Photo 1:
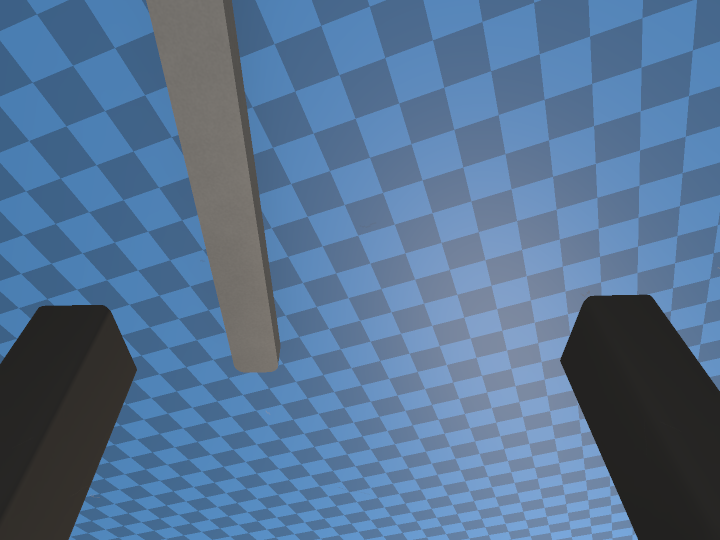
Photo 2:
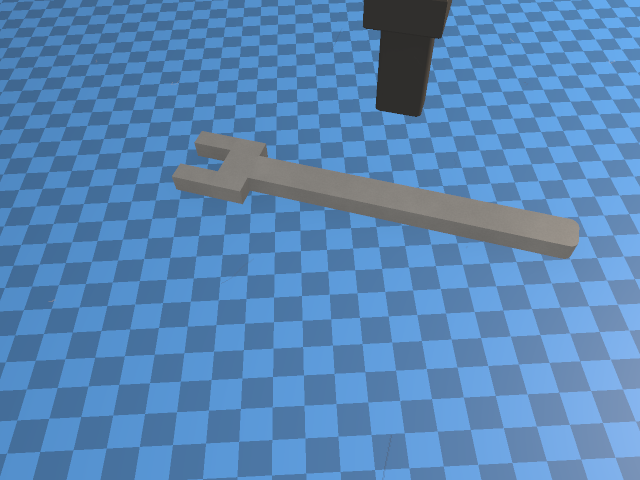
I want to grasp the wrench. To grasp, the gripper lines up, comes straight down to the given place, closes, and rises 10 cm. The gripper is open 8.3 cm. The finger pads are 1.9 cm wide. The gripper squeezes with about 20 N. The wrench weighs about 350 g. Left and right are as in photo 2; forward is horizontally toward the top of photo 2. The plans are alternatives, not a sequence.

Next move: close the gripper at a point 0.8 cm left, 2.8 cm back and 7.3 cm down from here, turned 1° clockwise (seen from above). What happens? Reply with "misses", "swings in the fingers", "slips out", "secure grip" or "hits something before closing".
secure grip

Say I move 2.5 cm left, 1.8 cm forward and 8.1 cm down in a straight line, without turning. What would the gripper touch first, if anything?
The wrench

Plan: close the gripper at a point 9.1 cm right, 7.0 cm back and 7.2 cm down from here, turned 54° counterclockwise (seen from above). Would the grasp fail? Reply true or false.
true

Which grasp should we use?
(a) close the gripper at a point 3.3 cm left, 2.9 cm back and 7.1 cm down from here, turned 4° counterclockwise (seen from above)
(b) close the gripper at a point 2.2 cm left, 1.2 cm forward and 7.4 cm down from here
(a)

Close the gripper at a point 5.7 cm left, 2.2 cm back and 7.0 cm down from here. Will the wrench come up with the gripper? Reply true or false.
true

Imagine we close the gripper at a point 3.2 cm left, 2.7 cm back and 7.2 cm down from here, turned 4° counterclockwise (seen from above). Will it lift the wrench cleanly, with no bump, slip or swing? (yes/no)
yes

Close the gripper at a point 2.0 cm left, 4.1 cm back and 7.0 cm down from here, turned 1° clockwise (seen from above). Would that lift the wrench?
Yes

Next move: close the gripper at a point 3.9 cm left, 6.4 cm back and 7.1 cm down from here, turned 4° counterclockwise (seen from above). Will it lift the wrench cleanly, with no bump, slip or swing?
No.

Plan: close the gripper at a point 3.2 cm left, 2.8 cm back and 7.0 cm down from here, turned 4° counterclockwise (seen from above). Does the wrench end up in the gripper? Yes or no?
Yes
